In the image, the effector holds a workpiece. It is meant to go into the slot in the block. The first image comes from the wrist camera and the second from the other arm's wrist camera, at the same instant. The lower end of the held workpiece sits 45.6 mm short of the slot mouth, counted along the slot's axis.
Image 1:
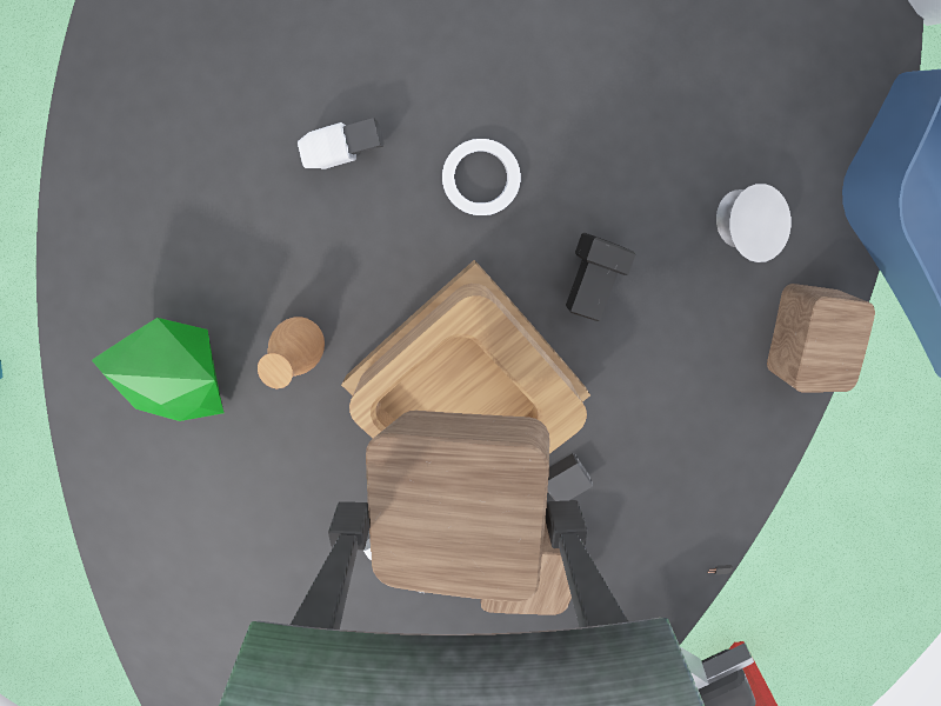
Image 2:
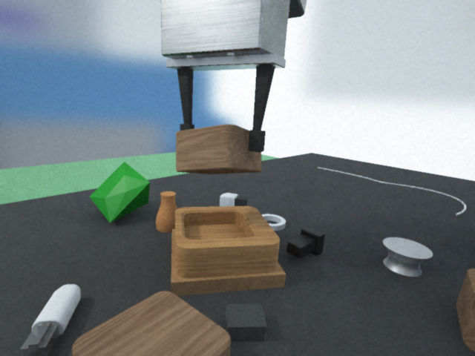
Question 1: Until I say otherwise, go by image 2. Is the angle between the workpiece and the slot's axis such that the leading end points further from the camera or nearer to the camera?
Nearer

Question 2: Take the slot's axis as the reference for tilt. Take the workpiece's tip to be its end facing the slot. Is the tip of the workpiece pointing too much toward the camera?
Yes

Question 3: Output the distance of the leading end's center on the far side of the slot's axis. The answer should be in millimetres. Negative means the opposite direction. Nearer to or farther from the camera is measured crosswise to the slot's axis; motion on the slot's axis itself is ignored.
-5.0

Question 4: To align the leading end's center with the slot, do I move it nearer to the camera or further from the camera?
Further

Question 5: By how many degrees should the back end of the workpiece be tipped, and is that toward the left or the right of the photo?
3.0°, toward the right.
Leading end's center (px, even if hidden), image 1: [470, 486]
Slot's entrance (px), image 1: [457, 417]
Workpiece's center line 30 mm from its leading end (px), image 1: [453, 524]
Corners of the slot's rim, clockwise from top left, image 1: [366, 412], [462, 329], [547, 419], [453, 490]
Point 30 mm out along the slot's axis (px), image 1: [458, 454]
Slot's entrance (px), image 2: [216, 222]
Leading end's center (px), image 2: [220, 171]
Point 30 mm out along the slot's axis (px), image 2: [218, 188]
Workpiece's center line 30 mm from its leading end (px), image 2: [219, 134]
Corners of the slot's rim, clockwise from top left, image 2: [183, 211], [241, 209], [256, 235], [185, 238]
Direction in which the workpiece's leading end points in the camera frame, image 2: [0.01, 1.00, -0.02]
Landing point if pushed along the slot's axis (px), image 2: [218, 224]
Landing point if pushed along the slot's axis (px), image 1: [465, 424]
